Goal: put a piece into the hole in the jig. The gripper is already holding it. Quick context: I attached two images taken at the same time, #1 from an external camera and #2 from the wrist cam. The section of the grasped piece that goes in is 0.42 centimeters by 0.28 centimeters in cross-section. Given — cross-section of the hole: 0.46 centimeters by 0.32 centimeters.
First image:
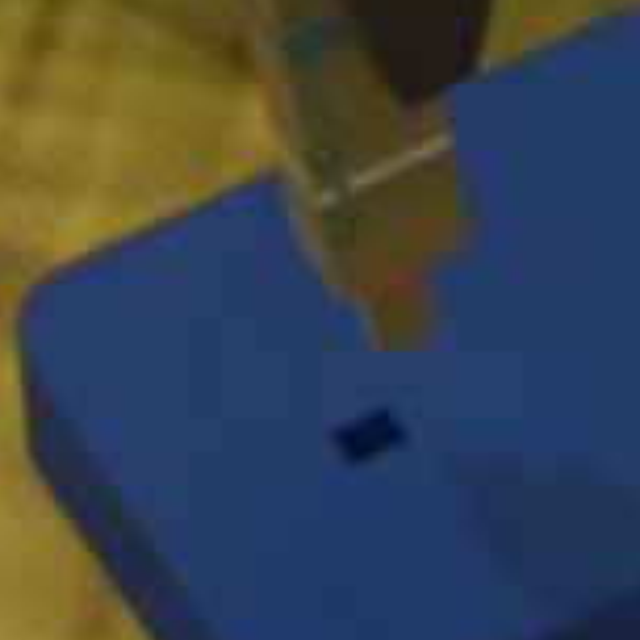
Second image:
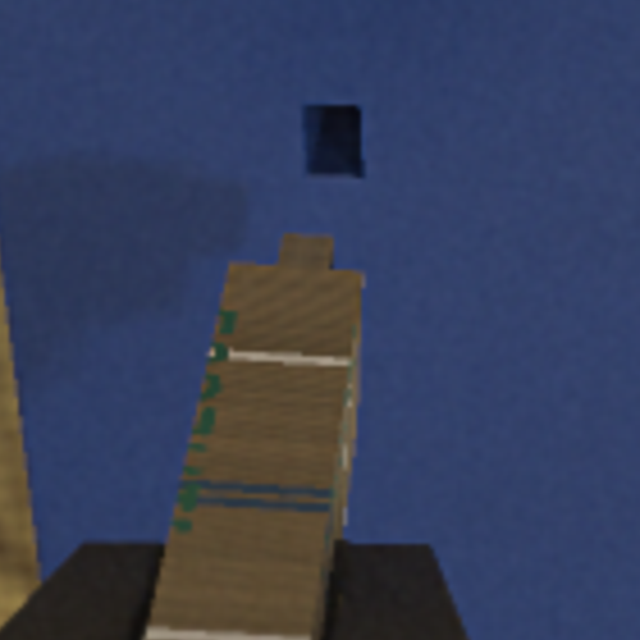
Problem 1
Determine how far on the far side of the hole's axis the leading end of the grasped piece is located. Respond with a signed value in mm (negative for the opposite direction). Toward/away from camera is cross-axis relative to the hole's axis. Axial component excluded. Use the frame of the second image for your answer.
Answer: 2.2
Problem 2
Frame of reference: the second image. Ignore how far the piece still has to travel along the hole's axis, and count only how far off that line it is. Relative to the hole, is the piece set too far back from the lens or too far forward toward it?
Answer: Too far back from the lens, 2.2 mm.
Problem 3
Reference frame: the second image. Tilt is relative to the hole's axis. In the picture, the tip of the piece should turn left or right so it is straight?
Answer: right
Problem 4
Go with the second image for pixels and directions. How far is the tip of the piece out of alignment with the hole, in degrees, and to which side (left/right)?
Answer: 2 degrees, left
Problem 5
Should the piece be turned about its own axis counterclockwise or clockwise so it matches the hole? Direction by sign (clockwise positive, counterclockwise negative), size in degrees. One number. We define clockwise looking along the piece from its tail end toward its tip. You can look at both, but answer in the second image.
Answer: -4
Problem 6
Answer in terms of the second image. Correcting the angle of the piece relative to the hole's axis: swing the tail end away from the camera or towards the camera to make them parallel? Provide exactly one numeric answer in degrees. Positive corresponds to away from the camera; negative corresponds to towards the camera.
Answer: 7
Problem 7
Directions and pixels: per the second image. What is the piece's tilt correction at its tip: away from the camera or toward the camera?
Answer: The tip needs 7° toward the camera.
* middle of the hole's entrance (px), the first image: [370, 434]
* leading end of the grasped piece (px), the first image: [400, 331]
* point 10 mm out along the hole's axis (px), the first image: [369, 344]
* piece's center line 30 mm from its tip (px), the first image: [338, 36]
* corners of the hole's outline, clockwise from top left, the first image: [329, 432], [387, 405], [411, 437], [353, 464]
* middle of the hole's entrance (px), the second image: [333, 142]
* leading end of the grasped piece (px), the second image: [308, 268]
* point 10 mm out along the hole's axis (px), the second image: [310, 231]
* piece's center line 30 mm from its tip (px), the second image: [260, 536]
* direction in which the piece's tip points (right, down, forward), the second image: [-0.02, -0.52, 0.85]
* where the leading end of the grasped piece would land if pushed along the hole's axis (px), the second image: [331, 177]
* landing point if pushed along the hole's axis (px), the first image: [400, 423]
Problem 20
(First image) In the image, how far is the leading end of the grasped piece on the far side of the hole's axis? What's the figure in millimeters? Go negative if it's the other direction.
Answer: 1.0
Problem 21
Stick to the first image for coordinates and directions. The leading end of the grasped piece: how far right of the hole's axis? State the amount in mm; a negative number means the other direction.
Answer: 2.1
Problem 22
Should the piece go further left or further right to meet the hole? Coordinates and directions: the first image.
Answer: left
